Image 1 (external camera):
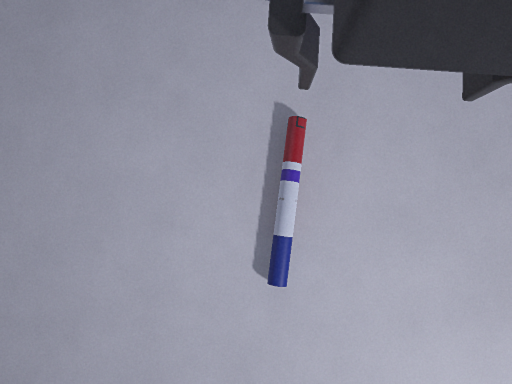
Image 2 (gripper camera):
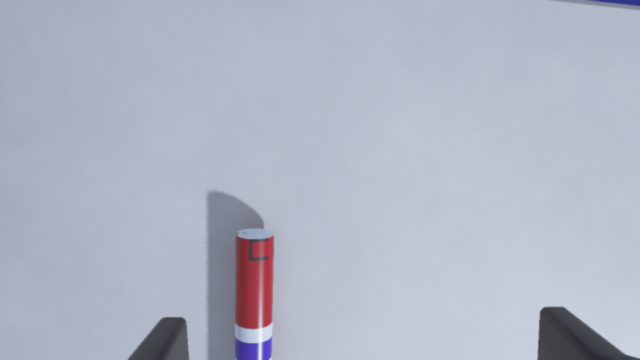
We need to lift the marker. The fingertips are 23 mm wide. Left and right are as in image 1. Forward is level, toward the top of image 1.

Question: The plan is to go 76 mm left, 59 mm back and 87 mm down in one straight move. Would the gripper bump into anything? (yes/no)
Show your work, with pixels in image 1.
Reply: Path of the gripper's tip: (386, 75) to (251, 195)
Height above the table: 105 mm to 17 mm
Nothing is in the way.
Answer: no
